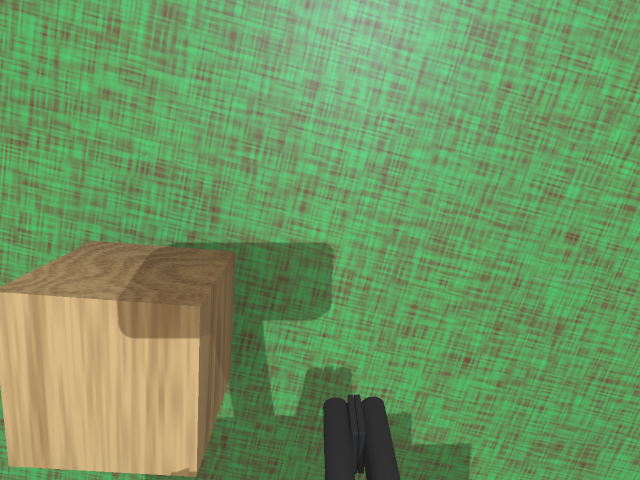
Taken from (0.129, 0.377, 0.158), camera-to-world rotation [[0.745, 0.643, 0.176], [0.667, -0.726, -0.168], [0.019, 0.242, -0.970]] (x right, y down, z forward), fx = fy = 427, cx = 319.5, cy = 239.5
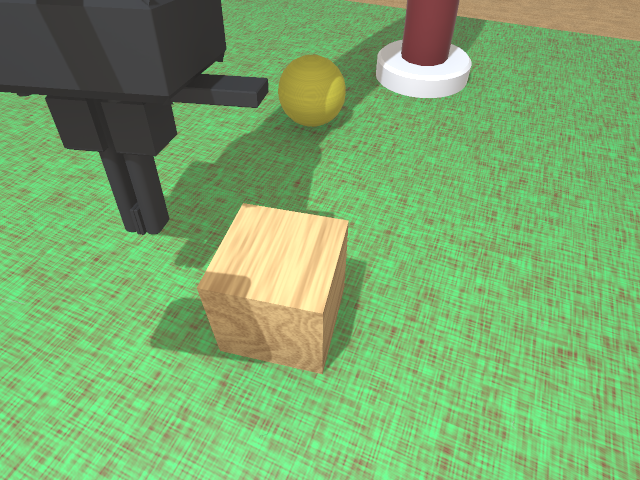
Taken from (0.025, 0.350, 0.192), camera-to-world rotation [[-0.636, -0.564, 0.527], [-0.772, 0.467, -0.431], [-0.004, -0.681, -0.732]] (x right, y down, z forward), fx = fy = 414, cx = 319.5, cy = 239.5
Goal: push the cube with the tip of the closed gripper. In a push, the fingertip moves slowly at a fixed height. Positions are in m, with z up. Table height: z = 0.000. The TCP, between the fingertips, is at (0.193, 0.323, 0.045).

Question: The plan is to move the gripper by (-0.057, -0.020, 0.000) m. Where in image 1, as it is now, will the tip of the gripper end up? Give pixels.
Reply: (162, 347)

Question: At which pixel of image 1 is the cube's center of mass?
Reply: (138, 343)

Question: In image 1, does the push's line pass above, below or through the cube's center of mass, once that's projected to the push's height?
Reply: Above it

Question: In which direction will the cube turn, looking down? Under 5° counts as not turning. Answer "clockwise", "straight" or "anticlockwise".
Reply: anticlockwise

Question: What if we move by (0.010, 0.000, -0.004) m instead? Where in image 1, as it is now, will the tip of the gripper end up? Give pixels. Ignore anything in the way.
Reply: (375, 424)

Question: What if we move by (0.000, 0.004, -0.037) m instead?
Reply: (350, 347)
